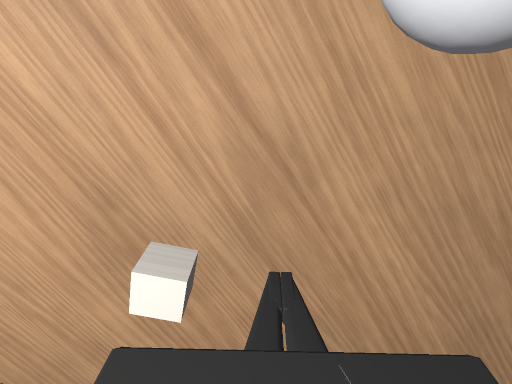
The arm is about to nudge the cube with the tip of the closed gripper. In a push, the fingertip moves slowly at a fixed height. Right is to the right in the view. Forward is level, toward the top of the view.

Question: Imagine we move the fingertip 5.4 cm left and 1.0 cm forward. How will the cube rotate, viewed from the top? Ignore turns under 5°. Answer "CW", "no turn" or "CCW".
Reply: CCW
